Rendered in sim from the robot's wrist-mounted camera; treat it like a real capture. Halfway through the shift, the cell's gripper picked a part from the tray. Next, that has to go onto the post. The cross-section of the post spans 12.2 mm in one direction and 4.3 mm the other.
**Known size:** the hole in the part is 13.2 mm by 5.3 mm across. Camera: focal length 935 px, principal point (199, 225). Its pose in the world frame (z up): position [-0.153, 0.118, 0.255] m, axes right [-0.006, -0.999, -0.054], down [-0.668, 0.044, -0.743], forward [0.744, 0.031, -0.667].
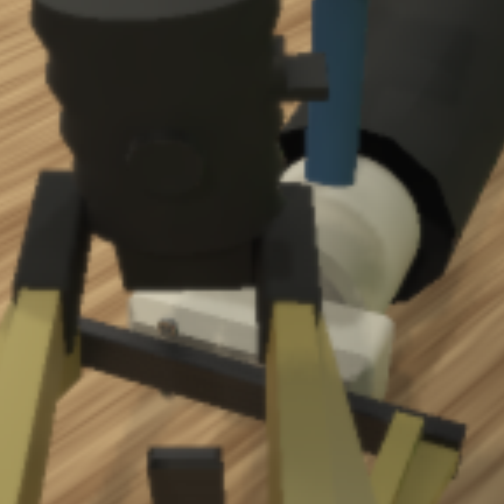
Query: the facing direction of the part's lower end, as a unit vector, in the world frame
[0.12, -0.03, -0.99]
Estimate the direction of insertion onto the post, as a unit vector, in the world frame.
[0.00, 0.00, -1.00]
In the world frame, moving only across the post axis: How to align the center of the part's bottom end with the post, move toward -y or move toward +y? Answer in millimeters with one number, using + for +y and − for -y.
2.9
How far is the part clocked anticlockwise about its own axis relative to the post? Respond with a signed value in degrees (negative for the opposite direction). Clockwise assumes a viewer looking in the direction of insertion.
0
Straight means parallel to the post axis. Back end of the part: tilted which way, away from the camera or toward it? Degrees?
Toward the camera, 7°
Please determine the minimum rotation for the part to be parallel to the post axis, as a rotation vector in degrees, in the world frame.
[2, 7, 0]
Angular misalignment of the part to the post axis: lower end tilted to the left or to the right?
Right
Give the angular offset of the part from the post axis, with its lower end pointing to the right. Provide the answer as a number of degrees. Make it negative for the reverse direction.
2
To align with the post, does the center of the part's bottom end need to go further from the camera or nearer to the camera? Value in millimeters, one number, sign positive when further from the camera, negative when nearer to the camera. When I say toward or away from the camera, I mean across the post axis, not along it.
-13.7
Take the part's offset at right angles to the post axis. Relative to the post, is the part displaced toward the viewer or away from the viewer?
Away from the viewer
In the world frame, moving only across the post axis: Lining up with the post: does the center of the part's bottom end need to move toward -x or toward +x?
-x
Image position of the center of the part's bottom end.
(191, 261)
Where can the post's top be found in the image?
(184, 453)
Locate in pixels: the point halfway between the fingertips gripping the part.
(174, 210)
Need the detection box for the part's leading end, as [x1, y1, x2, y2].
[123, 229, 256, 294]
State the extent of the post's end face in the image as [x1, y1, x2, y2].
[152, 447, 215, 459]
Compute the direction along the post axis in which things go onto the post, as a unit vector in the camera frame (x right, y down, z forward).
[0.05, 0.74, 0.67]
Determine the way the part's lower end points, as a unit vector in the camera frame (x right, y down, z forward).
[0.08, 0.66, 0.75]
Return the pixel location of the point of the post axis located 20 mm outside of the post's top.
(175, 375)
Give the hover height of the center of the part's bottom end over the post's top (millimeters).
29.9 mm
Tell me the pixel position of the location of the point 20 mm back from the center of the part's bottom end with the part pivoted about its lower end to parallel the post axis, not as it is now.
(182, 157)
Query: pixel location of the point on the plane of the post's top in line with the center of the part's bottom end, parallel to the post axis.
(201, 384)
